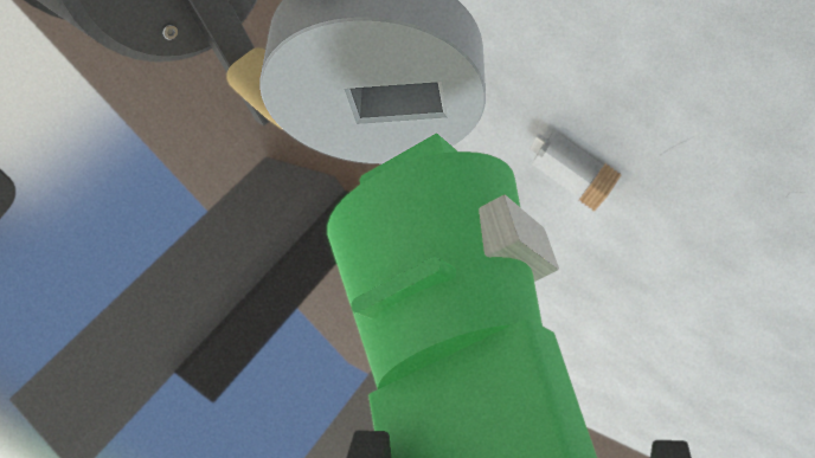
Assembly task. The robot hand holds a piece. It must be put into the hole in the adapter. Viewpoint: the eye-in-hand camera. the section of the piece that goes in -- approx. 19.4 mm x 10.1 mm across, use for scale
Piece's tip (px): (411, 164)
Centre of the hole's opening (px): (397, 103)
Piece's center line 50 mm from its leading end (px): (471, 399)
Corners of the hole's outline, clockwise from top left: (349, 91), (437, 84), (443, 115), (359, 121)
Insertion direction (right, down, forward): [-0.07, -0.82, 0.57]
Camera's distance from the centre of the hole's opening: 16.6 cm
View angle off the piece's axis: 54°
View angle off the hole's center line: 50°
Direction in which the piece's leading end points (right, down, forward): [-0.29, -0.79, 0.55]
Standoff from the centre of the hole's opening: 25.2 mm
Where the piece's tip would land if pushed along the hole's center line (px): (413, 74)
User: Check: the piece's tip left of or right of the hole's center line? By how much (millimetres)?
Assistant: Right, 3.4 mm
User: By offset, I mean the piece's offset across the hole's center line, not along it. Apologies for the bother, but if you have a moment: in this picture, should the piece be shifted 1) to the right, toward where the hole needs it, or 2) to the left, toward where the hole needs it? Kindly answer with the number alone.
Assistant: 2
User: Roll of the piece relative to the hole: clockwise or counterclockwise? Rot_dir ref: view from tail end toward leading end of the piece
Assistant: Counterclockwise
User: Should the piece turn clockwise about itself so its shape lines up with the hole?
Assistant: Yes
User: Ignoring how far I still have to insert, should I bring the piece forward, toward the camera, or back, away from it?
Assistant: I should bring it back.
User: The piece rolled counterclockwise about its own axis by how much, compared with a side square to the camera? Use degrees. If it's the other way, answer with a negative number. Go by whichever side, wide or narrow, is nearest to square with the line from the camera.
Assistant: 26
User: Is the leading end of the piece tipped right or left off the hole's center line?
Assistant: Left
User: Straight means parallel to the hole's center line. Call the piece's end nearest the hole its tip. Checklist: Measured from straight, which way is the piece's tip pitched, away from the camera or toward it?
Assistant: The tip is pitched 2° away from the camera.
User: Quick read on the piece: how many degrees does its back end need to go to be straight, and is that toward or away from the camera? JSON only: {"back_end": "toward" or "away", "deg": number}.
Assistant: {"back_end": "away", "deg": 2}
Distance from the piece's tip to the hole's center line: 11.1 mm
